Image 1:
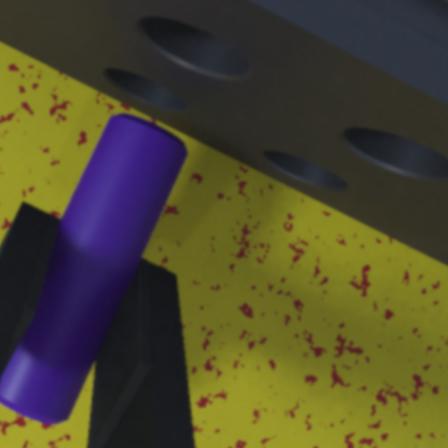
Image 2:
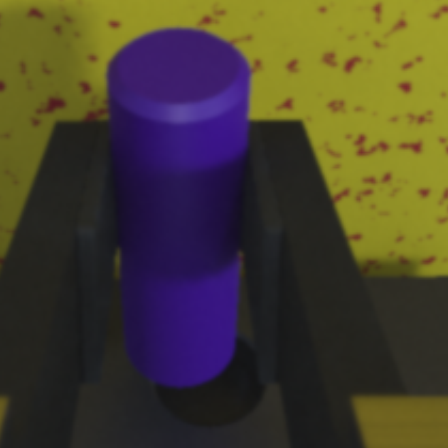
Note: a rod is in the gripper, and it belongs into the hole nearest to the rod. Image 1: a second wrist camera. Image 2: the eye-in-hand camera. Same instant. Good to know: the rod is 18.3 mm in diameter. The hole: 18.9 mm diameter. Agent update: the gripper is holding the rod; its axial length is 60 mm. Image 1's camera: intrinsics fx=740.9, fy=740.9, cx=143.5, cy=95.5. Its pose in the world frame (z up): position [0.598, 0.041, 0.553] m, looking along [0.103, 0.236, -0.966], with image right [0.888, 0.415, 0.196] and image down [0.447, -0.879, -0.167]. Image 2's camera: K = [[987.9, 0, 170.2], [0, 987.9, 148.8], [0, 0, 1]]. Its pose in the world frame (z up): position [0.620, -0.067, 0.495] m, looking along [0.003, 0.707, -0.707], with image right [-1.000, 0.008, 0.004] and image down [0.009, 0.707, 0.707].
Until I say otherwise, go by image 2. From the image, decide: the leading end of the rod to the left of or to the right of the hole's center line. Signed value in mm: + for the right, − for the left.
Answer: -4.9

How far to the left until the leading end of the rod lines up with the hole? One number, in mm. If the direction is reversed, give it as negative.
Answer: -4.9

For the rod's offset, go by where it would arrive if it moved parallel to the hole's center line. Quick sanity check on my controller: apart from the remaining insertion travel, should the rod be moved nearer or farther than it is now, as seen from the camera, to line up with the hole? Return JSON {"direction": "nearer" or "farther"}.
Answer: {"direction": "nearer"}

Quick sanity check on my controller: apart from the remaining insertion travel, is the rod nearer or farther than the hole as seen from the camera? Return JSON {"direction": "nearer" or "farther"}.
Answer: {"direction": "farther"}

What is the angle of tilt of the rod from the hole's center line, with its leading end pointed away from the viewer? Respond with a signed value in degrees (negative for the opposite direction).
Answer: -1
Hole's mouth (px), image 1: (145, 91)
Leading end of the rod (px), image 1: (151, 129)
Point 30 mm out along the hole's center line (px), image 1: (83, 223)
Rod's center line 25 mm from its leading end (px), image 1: (100, 239)
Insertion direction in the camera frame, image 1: [0.41, -0.88, 0.24]
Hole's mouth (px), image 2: (208, 373)
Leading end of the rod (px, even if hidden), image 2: (179, 344)
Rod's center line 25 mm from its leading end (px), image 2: (179, 246)
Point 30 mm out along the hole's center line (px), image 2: (212, 262)
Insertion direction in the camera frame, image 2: [0.01, 0.71, 0.71]
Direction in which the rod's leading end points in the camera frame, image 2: [0.01, 0.72, 0.69]
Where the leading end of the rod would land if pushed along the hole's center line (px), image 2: (179, 365)
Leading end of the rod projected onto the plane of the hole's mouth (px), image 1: (163, 103)

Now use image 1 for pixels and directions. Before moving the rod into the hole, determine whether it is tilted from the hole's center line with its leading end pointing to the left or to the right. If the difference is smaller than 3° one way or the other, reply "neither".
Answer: neither

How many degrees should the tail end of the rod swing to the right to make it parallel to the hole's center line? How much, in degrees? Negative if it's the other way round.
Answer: 0
